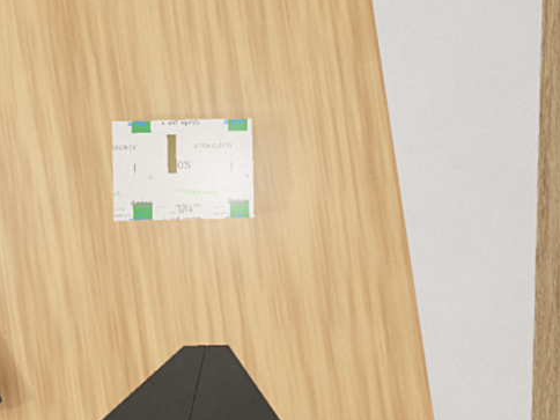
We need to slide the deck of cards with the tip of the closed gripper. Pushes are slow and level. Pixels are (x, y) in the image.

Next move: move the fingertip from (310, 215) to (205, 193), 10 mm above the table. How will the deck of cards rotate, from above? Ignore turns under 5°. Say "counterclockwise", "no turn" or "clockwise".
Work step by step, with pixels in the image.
In the image, it goes mostly left.
The center of mass is at (184, 170).
The push's line passes below the center of mass.
Pushing left, below the center of mass, turns it clockwise.
Answer: clockwise
